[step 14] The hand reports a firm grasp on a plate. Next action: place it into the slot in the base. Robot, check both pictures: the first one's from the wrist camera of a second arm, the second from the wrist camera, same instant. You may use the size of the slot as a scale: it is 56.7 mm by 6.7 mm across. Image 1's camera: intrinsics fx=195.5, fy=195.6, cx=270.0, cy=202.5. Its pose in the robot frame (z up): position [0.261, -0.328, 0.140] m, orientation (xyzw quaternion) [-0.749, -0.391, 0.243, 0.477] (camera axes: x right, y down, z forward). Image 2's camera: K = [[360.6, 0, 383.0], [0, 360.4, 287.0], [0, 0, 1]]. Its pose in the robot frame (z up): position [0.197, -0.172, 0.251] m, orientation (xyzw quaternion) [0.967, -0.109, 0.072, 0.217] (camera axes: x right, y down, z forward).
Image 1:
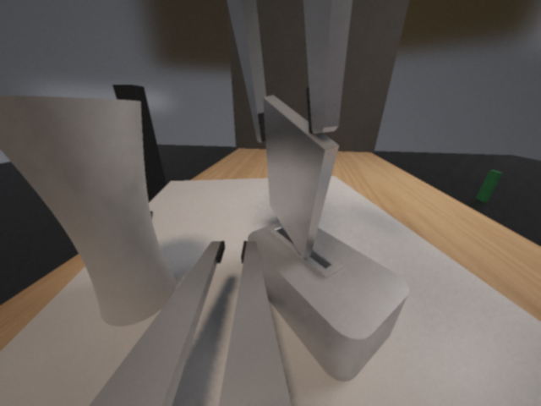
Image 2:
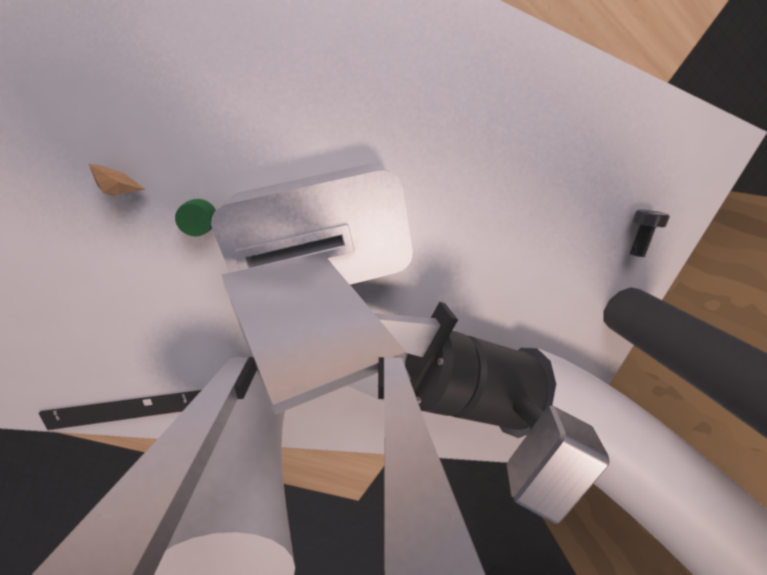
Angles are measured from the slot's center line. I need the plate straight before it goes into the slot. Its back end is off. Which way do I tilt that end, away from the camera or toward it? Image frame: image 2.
Toward the camera.
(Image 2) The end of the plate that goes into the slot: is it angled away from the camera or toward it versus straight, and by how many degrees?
Toward the camera, 7.0°
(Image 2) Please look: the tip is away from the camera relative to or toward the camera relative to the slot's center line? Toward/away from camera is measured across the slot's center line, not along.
away
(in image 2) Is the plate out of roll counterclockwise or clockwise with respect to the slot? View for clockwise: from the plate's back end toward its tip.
clockwise
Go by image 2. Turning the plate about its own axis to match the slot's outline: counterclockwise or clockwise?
counterclockwise
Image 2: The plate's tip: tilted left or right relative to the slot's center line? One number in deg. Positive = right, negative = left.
-22.6
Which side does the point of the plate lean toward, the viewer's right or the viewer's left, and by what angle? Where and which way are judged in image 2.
The viewer's left, 22.6°
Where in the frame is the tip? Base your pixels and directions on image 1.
(288, 227)
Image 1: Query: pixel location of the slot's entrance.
(300, 244)
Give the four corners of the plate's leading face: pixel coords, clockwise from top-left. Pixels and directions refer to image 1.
(269, 205), (276, 203), (310, 255), (303, 259)
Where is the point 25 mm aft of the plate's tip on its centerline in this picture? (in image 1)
(289, 207)
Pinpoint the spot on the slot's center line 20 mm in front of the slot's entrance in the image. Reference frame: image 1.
(302, 222)
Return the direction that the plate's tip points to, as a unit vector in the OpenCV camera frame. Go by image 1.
[0.04, 0.66, 0.75]
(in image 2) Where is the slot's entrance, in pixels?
(295, 251)
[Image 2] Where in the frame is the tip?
(275, 267)
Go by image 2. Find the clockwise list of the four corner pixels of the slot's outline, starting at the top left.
(245, 257), (341, 235), (344, 245), (249, 268)
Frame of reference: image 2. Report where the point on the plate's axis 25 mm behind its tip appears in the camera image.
(290, 291)
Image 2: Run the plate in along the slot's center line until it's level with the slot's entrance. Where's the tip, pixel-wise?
(277, 261)
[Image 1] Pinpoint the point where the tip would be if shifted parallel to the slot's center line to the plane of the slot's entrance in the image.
(287, 238)
